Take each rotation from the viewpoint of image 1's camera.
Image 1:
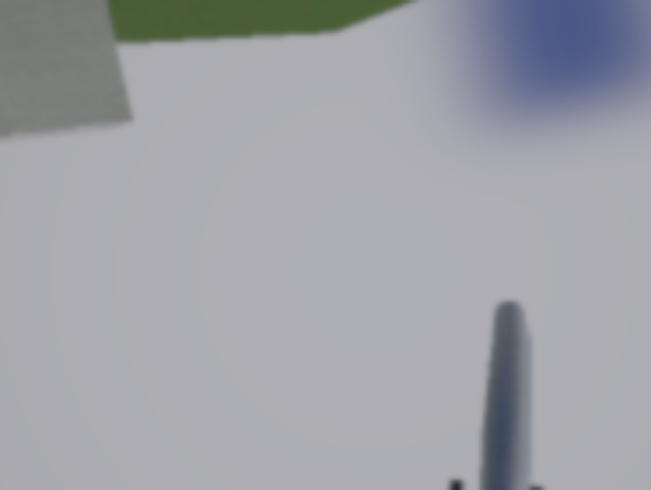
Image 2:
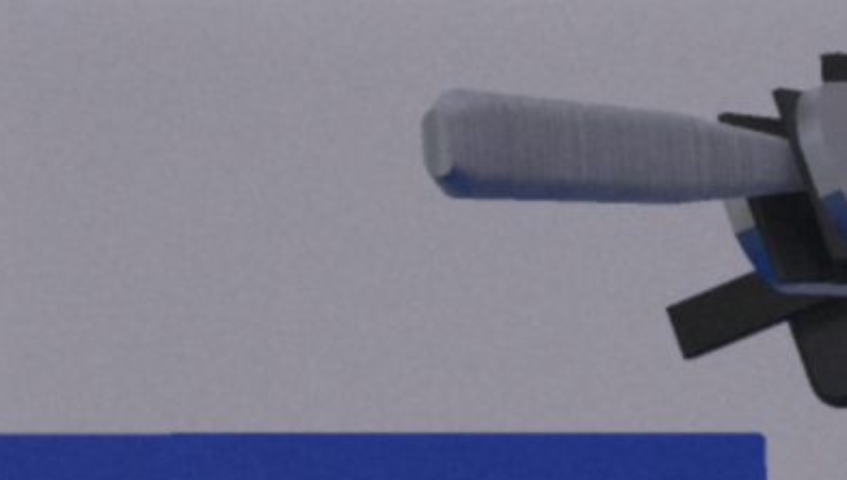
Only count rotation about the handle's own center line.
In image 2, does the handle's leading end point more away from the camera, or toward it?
toward
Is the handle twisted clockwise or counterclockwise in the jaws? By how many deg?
counterclockwise, 17.6°
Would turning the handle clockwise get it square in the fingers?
yes
